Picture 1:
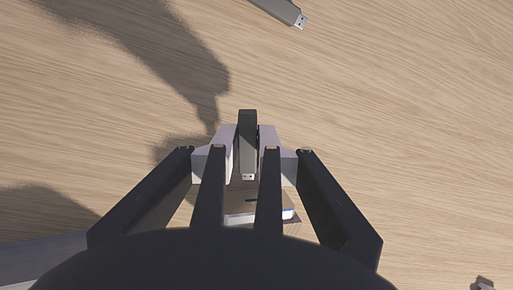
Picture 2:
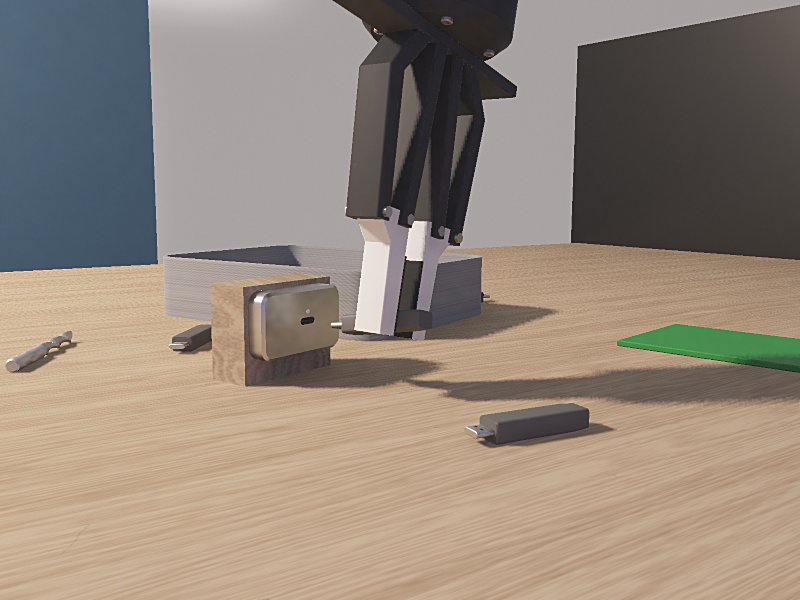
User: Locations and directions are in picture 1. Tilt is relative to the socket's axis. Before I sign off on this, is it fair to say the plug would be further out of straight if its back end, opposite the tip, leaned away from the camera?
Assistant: No
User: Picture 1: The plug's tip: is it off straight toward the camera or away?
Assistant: Away, by 10°.
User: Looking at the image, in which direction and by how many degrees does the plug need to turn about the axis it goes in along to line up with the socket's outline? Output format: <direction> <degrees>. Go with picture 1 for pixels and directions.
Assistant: counterclockwise 14
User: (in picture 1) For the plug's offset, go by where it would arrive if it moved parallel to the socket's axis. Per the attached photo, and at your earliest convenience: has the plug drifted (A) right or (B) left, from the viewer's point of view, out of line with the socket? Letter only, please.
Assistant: B
